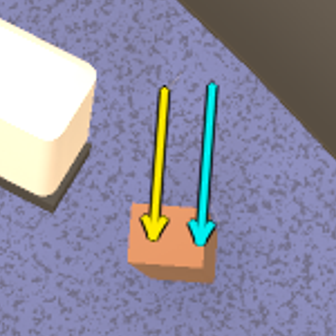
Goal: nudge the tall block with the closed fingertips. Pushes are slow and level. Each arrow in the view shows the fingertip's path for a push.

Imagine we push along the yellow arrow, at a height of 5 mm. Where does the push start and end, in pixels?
From [164, 90] to [153, 236]

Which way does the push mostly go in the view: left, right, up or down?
down

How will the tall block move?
It slides, and turns counterclockwise by about 20° (seen from above).
